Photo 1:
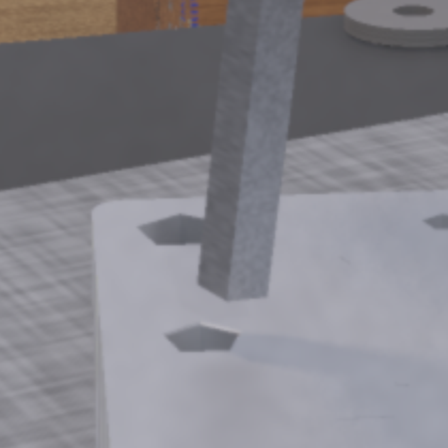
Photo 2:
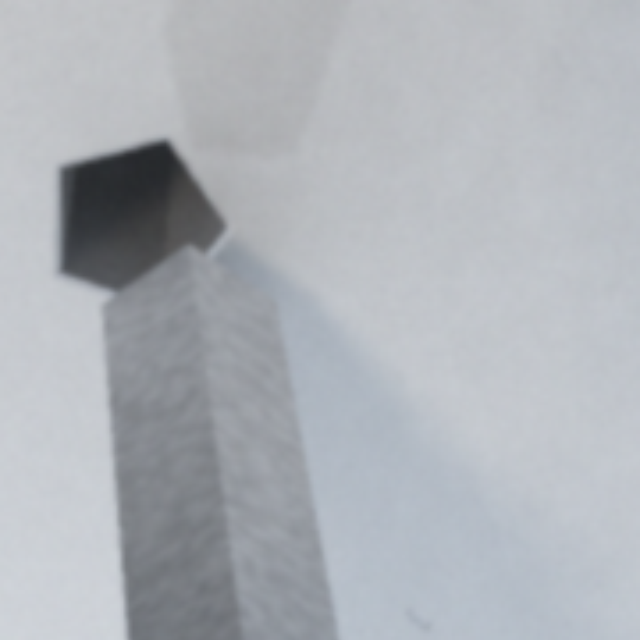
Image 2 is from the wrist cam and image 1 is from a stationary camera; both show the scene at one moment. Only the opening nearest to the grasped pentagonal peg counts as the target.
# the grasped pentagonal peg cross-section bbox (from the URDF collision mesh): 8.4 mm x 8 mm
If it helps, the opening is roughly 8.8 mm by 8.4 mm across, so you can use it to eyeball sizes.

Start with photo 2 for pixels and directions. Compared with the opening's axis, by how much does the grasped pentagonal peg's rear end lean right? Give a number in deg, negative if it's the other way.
4
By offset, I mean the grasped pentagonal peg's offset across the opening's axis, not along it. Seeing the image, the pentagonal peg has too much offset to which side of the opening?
The right
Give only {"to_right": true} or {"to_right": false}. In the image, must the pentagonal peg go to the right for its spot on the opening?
{"to_right": false}
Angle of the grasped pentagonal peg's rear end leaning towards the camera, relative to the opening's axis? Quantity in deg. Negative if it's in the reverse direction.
-5
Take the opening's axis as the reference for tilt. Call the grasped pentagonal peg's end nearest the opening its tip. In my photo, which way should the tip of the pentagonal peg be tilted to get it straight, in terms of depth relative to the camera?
Away from the camera
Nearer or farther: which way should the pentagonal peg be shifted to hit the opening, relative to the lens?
Nearer
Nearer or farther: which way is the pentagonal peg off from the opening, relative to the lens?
Farther
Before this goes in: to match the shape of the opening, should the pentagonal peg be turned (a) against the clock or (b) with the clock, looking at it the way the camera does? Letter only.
b
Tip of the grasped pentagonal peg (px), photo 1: (234, 286)
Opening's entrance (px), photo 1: (203, 337)
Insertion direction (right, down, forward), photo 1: [0.00, 0.96, 0.27]
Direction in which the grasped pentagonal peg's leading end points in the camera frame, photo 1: [-0.11, 0.94, 0.33]
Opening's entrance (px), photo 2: (135, 225)
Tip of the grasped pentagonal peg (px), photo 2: (189, 328)
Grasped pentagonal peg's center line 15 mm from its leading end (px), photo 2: (208, 476)
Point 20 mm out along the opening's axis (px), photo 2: (122, 367)
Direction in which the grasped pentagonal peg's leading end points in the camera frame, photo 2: [-0.08, -0.53, 0.84]
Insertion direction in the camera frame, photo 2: [-0.02, -0.45, 0.89]
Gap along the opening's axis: 7 mm
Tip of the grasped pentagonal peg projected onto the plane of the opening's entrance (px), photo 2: (190, 280)
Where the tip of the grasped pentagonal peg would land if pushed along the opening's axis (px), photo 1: (234, 342)
